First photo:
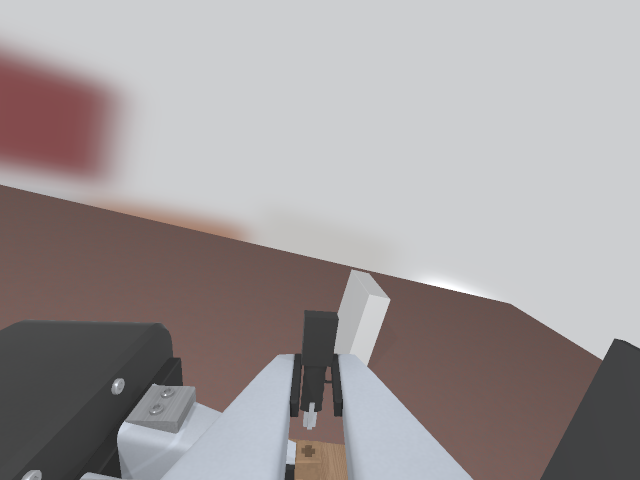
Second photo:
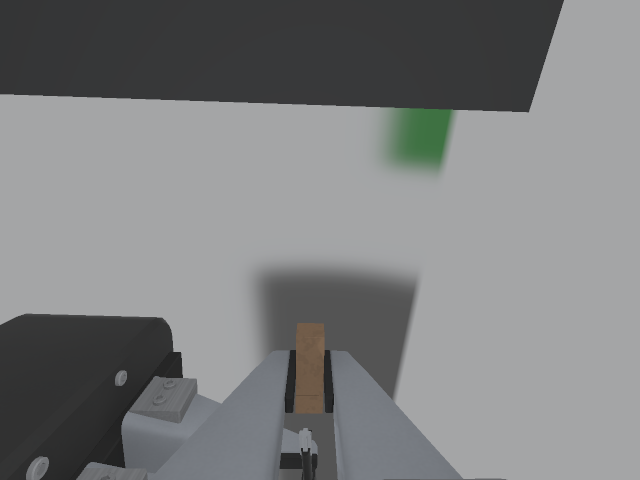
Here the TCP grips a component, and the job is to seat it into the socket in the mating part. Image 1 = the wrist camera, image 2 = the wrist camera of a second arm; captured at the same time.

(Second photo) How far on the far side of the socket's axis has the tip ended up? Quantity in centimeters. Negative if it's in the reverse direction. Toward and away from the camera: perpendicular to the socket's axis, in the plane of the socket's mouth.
0.00
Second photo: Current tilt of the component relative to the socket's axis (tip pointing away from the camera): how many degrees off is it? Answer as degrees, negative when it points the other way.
-4
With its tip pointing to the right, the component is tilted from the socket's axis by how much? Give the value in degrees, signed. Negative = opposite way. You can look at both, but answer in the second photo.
-3
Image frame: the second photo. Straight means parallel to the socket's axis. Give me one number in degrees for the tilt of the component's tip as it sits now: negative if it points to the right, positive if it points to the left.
+3°
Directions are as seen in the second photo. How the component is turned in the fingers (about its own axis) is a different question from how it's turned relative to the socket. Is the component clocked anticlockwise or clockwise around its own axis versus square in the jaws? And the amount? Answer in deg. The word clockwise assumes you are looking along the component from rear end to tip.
Anticlockwise, 5°
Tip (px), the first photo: [309, 425]
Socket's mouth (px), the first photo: [308, 450]
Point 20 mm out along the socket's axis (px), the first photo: [309, 392]
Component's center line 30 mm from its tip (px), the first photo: [319, 327]
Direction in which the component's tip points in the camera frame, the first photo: [-0.10, 0.98, 0.16]
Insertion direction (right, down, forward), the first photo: [-0.03, 0.98, 0.22]
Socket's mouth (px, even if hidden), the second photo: [309, 404]
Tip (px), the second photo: [305, 432]
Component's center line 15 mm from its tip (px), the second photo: [307, 468]
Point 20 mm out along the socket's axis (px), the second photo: [308, 459]
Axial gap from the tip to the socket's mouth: 0.99 cm
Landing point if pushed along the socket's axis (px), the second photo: [305, 404]
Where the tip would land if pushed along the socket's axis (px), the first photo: [308, 453]
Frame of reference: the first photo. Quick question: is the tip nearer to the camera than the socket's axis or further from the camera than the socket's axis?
Nearer
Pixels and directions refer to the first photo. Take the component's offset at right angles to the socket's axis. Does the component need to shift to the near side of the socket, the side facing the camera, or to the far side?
far
